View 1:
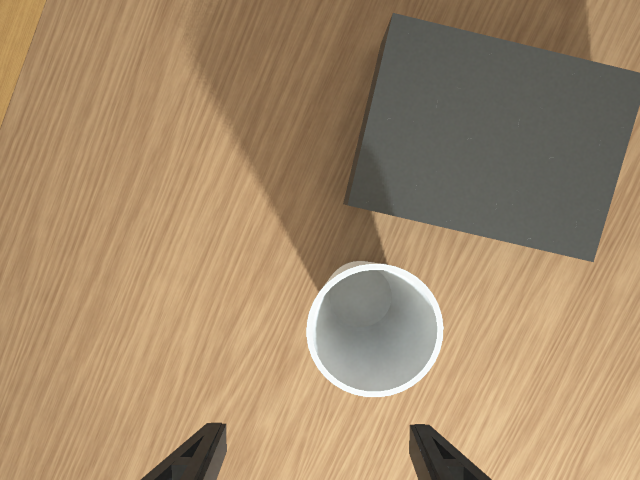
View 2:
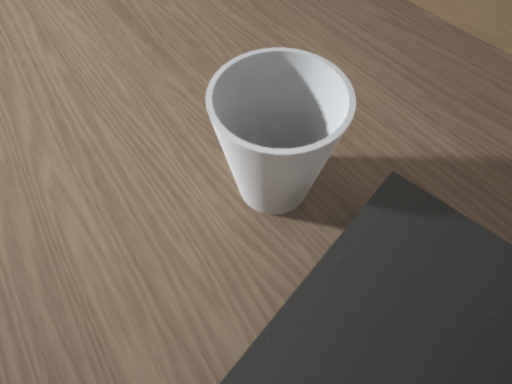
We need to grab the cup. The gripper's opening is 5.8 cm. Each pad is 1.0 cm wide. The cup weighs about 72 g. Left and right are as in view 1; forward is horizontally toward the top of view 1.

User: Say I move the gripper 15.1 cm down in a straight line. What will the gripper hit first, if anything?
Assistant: Nothing
